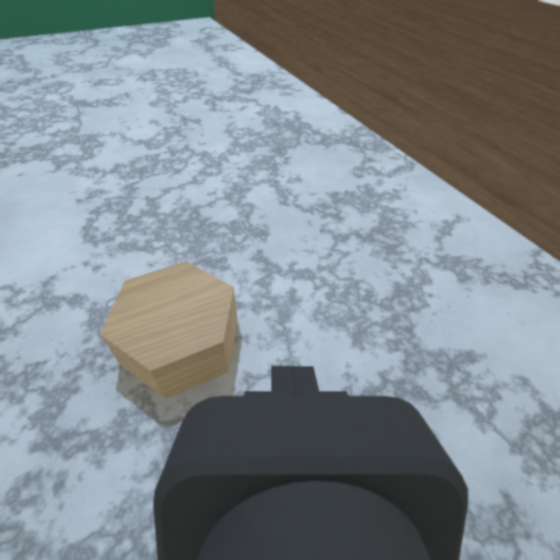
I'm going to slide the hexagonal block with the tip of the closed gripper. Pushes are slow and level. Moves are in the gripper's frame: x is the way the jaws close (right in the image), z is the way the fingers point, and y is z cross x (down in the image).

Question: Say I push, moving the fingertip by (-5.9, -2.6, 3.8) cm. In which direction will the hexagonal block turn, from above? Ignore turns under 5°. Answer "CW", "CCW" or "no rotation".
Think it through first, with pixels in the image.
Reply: The push goes from (292, 379) to (186, 305).
In the image, it goes mostly left.
The center of mass is at (176, 326). Projected to the push's height, it's at (173, 318).
The push's line passes above the center of mass.
Pushing left, above the center of mass, turns it counterclockwise.
Answer: CCW
